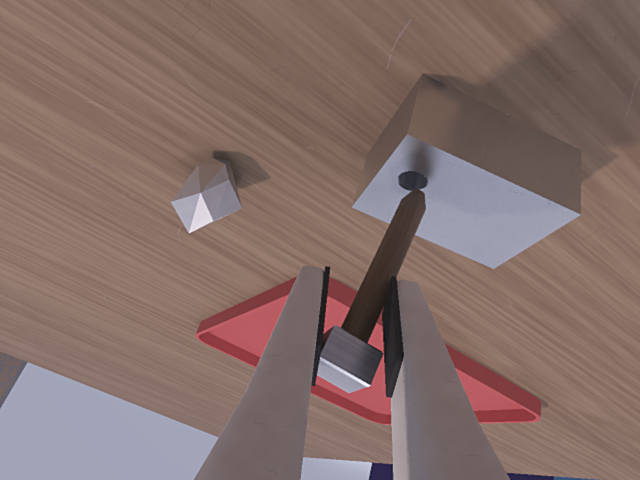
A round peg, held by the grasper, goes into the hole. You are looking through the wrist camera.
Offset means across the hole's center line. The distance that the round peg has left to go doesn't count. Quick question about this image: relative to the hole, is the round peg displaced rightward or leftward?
It's displaced rightward.

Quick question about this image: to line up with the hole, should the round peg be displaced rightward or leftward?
It should be displaced leftward.

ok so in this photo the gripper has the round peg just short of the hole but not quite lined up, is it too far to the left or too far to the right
too far to the right

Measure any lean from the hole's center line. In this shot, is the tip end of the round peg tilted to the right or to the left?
It's tilted to the right.

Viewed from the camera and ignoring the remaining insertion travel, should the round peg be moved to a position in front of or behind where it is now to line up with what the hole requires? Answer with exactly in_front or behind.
in_front
